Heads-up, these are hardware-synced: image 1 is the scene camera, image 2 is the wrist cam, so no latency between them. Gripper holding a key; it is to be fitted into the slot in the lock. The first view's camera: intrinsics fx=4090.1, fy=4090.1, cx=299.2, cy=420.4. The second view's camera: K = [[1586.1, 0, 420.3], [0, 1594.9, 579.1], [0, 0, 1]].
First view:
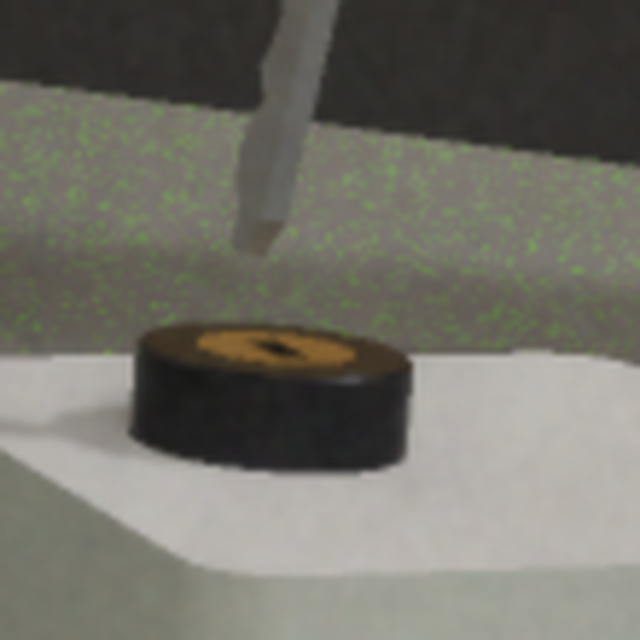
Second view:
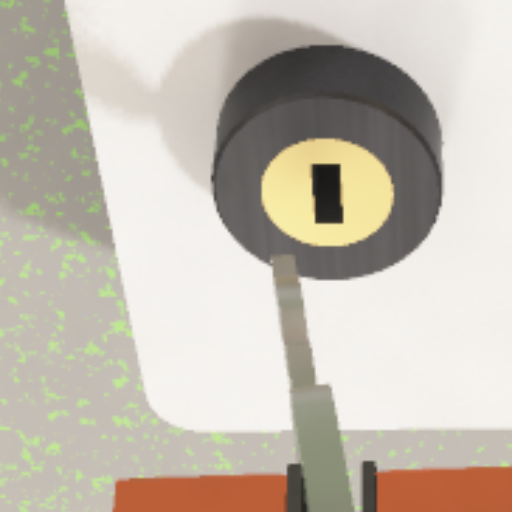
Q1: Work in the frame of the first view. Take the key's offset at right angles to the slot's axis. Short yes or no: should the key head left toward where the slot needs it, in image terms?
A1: No

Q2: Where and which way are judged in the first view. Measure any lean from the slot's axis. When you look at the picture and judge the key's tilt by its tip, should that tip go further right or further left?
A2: The tip should go further right.

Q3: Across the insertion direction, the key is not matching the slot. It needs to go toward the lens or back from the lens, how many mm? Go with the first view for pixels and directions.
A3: Back from the lens, 3.1 mm.

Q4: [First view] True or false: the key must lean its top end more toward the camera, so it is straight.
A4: True

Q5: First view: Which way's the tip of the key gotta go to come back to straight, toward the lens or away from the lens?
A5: Away
